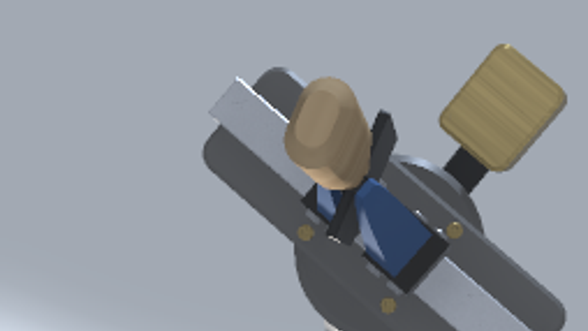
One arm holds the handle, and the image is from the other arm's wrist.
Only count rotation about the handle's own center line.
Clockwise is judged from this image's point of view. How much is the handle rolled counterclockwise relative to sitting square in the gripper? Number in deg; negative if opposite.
17
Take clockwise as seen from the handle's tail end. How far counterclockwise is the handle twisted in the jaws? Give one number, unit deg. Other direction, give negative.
-17
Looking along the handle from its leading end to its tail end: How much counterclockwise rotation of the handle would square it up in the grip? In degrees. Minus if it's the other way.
-17
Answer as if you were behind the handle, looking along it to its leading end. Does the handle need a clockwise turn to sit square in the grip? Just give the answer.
no
